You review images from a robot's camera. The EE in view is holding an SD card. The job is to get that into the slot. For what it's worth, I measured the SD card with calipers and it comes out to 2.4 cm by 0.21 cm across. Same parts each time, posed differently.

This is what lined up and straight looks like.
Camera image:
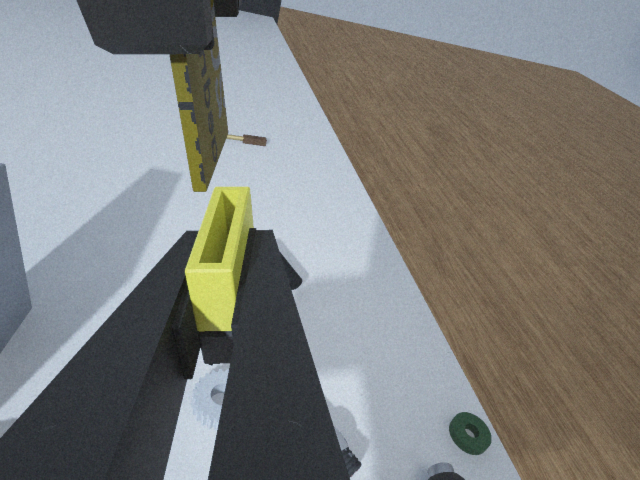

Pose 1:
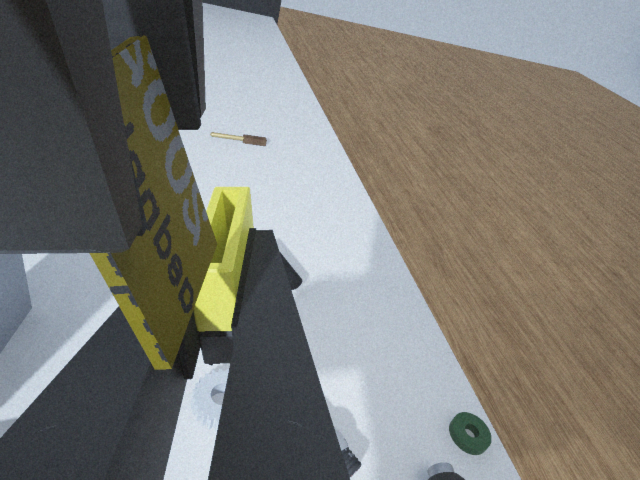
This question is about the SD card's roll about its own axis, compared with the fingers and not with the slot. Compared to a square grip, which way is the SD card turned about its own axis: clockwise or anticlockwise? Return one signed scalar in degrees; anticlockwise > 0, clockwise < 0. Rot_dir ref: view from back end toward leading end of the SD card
-5
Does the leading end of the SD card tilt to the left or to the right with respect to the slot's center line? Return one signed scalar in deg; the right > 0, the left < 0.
8
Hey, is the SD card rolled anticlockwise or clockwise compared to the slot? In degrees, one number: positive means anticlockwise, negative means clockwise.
-5
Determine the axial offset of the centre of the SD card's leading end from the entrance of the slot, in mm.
3.2

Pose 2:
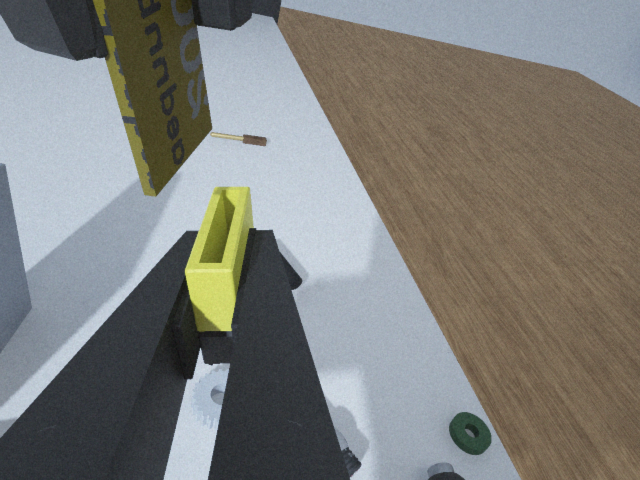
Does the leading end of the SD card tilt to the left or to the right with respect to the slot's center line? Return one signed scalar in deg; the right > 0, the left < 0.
1
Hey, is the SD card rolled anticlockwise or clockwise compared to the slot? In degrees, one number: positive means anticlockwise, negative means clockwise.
-13
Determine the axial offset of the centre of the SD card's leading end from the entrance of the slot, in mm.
11.6
